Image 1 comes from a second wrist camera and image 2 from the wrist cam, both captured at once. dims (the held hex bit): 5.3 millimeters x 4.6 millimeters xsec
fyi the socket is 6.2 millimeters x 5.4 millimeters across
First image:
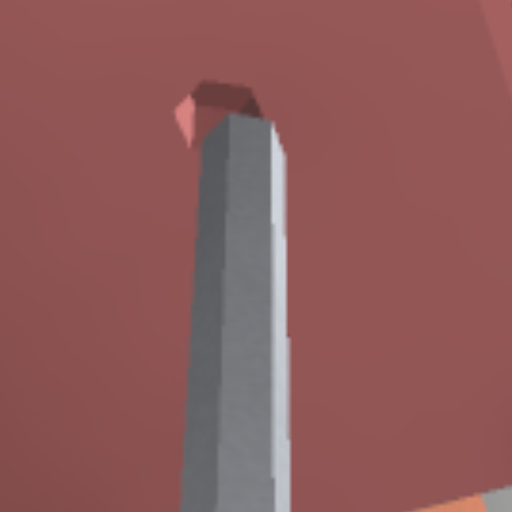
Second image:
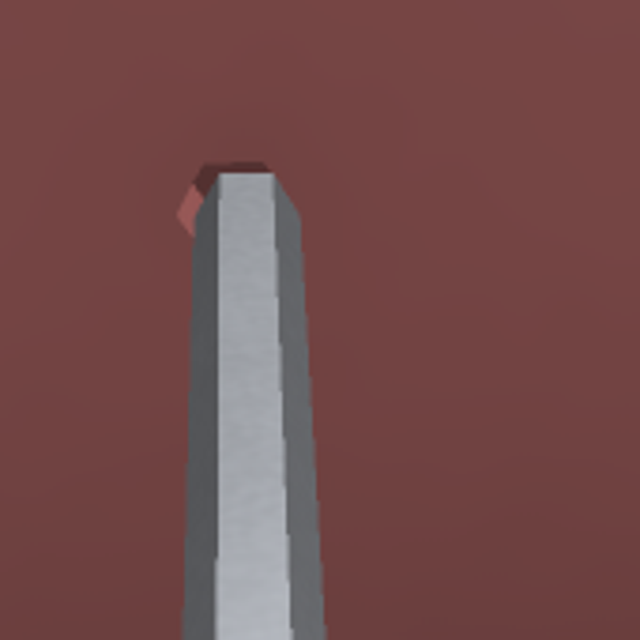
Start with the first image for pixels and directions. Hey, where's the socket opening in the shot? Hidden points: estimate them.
(220, 118)

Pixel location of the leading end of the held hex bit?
(243, 144)

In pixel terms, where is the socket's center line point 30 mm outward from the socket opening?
(208, 397)

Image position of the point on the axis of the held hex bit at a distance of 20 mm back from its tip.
(239, 324)

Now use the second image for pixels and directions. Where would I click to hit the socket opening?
(235, 211)

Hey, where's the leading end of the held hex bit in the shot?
(246, 213)

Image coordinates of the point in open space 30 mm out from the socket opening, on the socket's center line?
(238, 525)

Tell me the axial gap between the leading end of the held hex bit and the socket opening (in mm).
3.4

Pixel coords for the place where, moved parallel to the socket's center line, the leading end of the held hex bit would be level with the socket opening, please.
(246, 185)

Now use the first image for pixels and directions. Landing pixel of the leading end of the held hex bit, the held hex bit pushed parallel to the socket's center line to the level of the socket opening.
(243, 119)

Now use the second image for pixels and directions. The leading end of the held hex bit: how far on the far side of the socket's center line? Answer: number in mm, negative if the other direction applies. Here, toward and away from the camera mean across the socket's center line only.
-1.4

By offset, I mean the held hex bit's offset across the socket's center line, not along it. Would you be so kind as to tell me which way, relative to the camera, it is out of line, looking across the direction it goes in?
Toward the camera

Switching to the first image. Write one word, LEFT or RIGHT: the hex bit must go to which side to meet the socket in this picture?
LEFT
